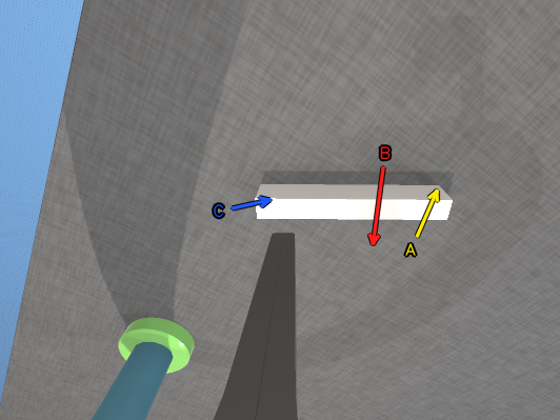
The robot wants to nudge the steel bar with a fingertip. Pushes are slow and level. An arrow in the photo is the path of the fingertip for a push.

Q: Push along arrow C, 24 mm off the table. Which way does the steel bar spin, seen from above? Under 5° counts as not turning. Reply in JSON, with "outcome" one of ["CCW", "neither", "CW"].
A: {"outcome": "neither"}
